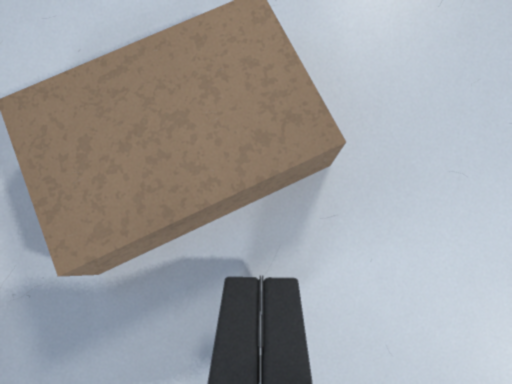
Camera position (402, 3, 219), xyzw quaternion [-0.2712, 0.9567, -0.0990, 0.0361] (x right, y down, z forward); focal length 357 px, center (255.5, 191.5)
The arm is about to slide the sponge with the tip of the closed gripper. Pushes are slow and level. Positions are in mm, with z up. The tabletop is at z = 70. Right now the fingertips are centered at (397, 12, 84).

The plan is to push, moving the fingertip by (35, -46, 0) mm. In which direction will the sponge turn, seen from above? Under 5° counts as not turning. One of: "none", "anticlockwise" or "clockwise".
anticlockwise

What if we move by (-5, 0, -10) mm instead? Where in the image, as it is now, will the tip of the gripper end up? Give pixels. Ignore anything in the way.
(272, 303)

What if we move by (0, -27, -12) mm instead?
(295, 238)

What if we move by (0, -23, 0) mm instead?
(293, 243)

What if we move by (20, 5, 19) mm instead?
(200, 282)

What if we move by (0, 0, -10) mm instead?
(261, 296)
